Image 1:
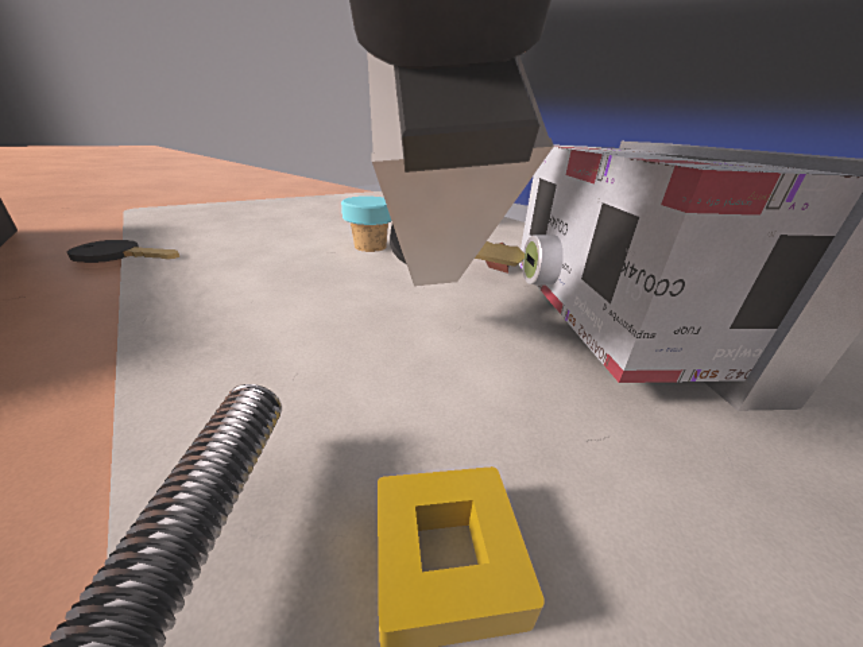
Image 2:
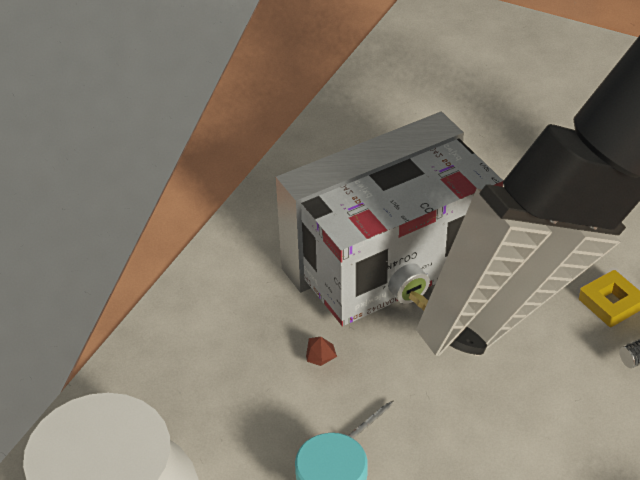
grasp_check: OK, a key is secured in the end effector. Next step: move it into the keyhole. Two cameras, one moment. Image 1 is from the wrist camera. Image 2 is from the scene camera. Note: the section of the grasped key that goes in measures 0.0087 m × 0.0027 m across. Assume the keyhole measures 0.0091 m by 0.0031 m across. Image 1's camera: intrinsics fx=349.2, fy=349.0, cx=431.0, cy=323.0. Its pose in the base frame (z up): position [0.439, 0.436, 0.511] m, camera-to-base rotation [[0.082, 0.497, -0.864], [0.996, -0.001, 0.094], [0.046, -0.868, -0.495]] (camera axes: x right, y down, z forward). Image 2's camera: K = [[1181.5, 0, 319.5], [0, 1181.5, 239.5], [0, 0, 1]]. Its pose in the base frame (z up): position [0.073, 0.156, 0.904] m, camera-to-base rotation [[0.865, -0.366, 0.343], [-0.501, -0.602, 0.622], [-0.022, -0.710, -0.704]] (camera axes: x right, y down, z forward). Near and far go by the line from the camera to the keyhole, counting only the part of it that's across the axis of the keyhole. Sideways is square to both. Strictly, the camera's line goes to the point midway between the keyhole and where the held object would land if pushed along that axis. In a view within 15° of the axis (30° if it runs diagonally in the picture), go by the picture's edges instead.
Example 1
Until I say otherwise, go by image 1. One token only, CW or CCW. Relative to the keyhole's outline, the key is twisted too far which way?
CW
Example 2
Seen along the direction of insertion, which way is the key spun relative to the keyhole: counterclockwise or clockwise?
It's spun clockwise.
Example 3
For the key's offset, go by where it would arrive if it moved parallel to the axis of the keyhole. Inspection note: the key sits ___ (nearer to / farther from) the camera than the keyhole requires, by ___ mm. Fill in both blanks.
Farther from, 2.4 mm
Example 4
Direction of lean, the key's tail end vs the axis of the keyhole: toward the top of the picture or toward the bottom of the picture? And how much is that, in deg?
10 deg up
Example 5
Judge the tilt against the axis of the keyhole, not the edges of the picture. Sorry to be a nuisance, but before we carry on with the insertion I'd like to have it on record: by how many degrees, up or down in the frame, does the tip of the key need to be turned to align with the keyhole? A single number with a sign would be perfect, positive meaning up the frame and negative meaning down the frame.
+10°
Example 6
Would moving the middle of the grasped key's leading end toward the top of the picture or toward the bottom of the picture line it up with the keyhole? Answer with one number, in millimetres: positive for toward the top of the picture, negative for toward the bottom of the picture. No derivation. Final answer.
-1.0
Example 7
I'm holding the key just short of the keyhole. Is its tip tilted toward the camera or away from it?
Away from the camera.
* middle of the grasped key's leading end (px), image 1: (523, 257)
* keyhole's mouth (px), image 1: (530, 260)
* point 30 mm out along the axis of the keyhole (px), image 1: (456, 258)
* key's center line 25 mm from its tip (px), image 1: (464, 244)
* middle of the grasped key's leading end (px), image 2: (412, 293)
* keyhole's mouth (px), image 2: (413, 289)
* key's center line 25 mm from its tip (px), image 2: (440, 319)
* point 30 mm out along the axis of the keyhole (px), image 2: (447, 327)
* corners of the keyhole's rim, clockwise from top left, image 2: (406, 290), (421, 283), (421, 287), (406, 294)
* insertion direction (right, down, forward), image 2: [-0.50, -0.60, 0.62]
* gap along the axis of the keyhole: 2.3 mm
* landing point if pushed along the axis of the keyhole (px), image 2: (409, 290)
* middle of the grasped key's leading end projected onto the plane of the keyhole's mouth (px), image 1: (528, 257)
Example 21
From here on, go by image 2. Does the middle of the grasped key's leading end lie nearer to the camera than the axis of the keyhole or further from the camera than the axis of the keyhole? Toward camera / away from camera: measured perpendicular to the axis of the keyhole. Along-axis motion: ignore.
nearer
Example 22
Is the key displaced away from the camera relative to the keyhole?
No
